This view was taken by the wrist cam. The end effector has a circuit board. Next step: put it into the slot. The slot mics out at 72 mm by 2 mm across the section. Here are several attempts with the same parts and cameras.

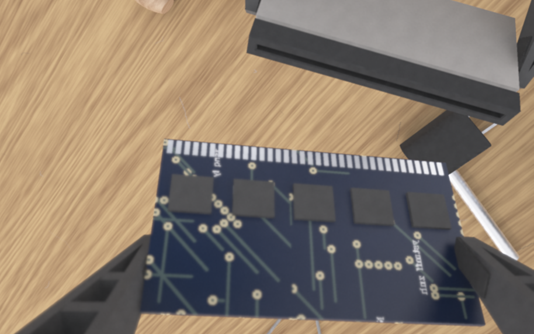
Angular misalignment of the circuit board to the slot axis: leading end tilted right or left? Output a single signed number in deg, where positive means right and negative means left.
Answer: -14
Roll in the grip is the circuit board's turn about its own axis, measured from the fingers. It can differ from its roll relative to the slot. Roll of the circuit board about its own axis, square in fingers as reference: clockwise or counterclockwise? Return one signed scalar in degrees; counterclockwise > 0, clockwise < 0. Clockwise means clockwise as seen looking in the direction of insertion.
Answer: -9
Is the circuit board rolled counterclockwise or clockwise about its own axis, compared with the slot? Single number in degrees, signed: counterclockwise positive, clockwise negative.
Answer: -1
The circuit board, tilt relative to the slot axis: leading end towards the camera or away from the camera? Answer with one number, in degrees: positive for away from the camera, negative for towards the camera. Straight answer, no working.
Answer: 0
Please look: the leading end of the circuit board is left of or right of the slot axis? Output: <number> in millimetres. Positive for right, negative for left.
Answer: -15
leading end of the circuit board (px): (309, 152)
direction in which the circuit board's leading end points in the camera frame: [0.01, -0.87, 0.49]
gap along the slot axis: 29 mm

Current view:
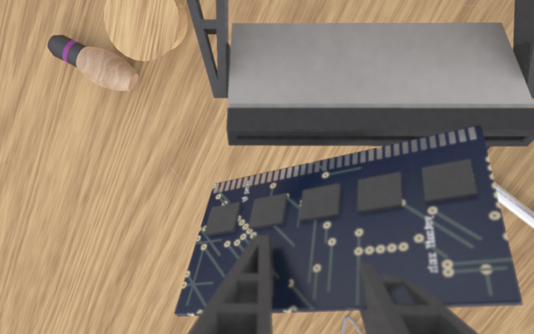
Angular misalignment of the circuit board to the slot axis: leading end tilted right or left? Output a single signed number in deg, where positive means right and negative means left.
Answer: 7
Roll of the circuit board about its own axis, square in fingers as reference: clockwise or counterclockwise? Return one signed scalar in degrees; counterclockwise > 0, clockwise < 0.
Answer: 29
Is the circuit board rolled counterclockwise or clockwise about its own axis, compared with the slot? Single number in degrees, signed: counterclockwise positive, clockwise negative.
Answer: 30
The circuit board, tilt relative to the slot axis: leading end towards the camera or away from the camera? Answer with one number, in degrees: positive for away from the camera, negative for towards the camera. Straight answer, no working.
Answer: 12
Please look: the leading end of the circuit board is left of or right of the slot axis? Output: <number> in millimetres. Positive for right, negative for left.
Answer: -14
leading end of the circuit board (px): (327, 160)
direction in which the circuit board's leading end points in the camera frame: [0.18, -0.76, 0.63]
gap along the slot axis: 3 mm

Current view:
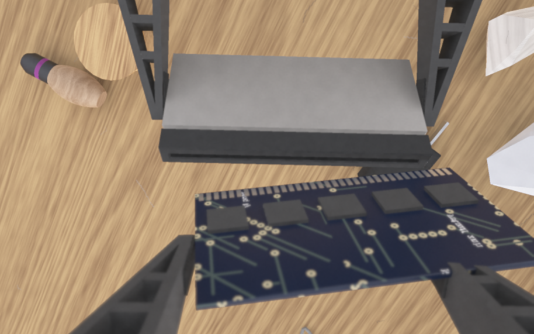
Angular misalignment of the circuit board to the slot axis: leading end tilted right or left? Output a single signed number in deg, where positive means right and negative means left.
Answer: -12
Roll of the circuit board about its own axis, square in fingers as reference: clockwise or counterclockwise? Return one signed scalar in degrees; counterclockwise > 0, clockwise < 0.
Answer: 2
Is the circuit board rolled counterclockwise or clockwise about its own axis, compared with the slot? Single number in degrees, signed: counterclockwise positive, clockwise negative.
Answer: 2
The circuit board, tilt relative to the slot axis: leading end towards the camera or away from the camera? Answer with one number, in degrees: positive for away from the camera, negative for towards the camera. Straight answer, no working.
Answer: 30
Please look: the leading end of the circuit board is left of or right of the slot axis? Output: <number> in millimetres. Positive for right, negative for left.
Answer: 8
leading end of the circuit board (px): (325, 182)
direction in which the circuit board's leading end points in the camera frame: [-0.13, -0.45, 0.89]
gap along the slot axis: 8 mm

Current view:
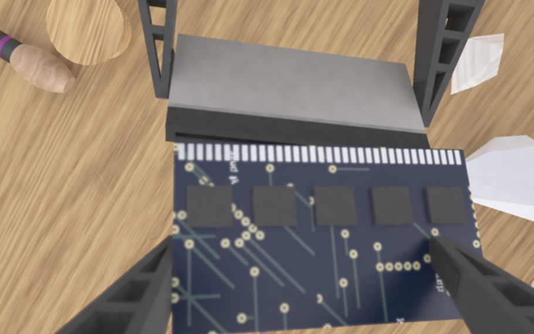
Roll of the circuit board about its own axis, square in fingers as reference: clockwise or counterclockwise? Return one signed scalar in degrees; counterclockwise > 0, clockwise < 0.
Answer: -12
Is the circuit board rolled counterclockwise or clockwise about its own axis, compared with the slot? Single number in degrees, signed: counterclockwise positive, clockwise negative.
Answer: -1
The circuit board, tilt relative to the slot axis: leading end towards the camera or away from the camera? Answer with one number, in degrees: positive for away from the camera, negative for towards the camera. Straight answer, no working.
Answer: -18
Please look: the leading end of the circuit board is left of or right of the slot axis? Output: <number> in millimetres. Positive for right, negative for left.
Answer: 7
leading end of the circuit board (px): (327, 146)
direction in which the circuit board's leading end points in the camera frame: [-0.04, -0.96, 0.27]
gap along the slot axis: 13 mm

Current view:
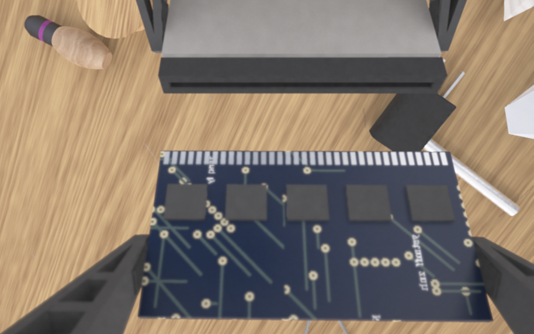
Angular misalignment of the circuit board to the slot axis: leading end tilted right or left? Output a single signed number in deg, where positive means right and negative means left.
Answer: 0
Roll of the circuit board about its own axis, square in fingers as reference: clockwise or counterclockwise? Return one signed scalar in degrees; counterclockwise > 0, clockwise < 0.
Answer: 0
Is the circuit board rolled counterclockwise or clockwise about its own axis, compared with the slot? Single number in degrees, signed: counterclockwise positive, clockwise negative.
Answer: 0
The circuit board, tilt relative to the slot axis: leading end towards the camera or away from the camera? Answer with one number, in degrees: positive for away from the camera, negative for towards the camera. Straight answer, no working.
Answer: 0
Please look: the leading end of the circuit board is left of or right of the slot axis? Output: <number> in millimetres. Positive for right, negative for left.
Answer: 0
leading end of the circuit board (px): (304, 152)
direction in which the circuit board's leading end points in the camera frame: [0.01, -0.87, 0.49]
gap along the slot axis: 21 mm

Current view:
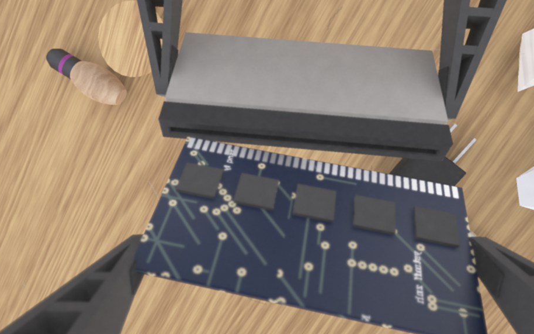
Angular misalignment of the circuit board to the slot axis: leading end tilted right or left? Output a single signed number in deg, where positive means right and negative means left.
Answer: 5
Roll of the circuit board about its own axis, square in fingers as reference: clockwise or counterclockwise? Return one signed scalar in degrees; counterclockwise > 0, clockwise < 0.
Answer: -4
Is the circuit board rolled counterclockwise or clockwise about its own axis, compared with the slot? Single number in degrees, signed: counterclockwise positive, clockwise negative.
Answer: -2
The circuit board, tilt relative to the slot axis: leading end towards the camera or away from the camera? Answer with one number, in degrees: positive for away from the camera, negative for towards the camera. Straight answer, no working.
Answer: 7
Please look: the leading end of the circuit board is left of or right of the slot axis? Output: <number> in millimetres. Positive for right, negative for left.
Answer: 5
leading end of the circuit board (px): (320, 162)
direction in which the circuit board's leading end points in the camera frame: [0.20, -0.72, 0.66]
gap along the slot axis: 6 mm

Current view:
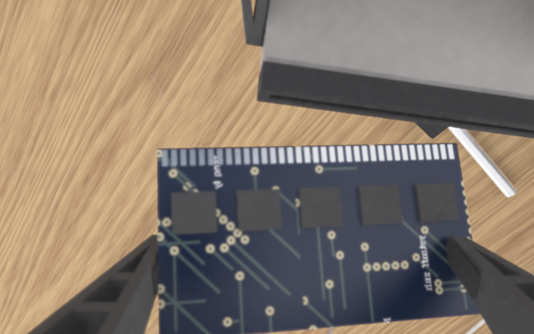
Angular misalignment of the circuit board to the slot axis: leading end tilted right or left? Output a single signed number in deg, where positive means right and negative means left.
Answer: -7
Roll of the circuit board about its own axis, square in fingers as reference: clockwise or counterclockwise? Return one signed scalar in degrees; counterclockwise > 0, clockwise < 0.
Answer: -9
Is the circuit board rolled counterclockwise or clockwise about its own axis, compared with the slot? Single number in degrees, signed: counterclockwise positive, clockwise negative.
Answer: -1
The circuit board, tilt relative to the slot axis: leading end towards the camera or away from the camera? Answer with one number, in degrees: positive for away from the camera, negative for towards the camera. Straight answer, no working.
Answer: -6
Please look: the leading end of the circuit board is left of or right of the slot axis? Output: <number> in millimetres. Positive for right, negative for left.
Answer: -23
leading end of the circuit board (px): (314, 146)
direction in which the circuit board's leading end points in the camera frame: [-0.06, -0.98, 0.20]
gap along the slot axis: 10 mm

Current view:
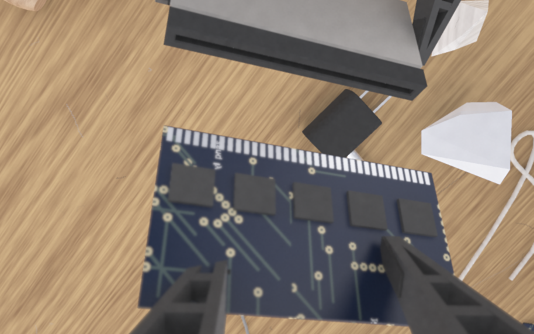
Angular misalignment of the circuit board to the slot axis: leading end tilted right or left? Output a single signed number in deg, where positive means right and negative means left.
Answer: 0
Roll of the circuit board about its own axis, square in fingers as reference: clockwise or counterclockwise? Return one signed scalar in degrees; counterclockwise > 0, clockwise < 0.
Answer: -18
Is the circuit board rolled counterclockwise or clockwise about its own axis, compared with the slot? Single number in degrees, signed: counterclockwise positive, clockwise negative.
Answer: 0
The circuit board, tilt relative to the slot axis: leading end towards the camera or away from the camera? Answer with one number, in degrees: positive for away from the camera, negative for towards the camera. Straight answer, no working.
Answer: 0
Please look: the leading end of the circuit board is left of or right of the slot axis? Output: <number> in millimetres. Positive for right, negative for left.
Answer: 0
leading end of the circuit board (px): (308, 152)
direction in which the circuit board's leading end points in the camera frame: [0.01, -0.87, 0.49]
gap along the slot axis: 28 mm
